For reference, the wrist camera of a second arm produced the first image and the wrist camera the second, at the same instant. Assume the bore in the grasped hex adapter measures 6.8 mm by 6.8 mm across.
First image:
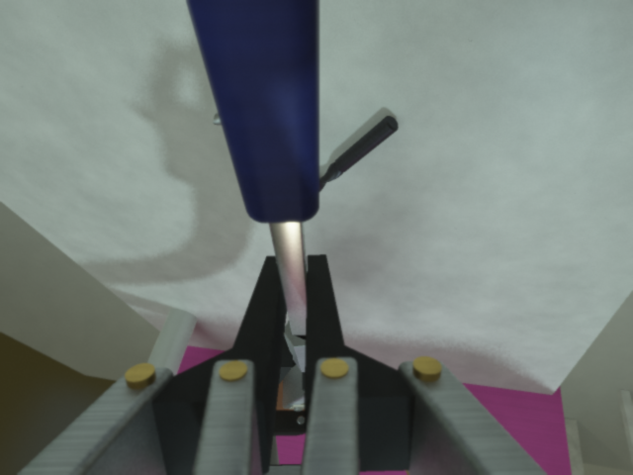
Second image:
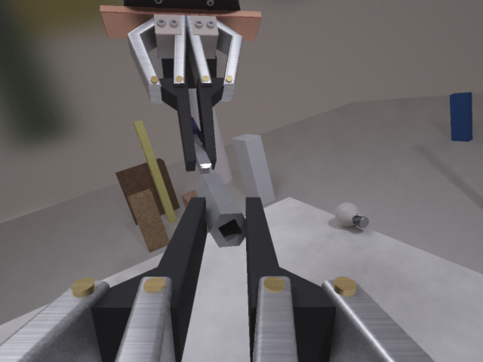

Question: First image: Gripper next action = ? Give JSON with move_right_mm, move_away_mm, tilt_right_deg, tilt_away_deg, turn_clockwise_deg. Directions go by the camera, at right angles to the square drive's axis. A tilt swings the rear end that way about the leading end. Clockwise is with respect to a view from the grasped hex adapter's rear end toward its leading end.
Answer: {"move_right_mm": -0.4, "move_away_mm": -3.4, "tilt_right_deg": -2, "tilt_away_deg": 0, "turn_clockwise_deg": 26}
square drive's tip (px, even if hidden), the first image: (301, 327)
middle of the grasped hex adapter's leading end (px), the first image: (302, 329)
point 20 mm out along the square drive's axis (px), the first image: (303, 342)
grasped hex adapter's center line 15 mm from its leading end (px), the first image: (304, 340)
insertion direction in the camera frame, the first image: [-0.01, -0.50, -0.87]
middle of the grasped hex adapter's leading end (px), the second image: (209, 186)
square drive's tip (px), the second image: (206, 170)
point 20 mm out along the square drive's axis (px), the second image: (211, 184)
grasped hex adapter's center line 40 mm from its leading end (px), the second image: (228, 225)
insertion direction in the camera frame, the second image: [-0.23, -0.34, 0.91]
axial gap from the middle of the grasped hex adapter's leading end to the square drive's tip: 0.014 m
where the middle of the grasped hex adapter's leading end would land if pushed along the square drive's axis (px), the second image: (206, 177)
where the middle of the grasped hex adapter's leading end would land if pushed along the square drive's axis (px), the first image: (300, 317)
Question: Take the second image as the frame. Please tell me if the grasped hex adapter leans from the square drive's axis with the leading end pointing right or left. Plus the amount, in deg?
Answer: left, 2 degrees
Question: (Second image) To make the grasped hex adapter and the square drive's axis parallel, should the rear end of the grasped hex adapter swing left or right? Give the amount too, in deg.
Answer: left, 2 degrees
